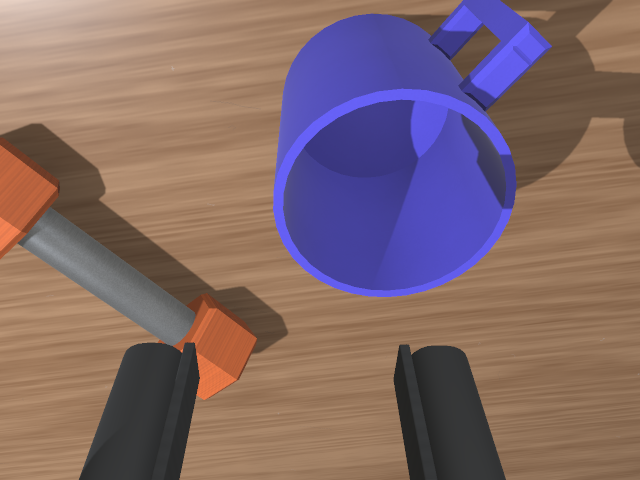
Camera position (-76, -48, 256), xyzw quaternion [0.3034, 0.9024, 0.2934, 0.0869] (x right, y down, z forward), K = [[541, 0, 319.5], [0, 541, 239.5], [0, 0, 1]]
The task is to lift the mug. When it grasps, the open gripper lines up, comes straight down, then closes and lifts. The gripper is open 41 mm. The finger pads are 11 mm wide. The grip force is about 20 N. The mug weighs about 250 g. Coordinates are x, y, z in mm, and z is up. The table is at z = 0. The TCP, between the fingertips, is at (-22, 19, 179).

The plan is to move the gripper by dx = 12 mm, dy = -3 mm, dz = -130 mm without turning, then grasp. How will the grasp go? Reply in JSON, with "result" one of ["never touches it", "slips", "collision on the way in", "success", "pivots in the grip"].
{"result": "success"}

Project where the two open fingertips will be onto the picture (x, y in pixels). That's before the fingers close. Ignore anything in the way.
(224, 123) and (324, 126)

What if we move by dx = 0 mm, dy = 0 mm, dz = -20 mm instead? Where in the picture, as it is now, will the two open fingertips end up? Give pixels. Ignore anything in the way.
(211, 294) and (384, 296)

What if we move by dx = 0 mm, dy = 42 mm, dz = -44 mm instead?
(317, 324) and (448, 325)

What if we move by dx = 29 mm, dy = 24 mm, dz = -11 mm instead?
(190, 425) and (347, 425)

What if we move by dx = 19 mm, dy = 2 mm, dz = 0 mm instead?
(139, 400) and (326, 401)
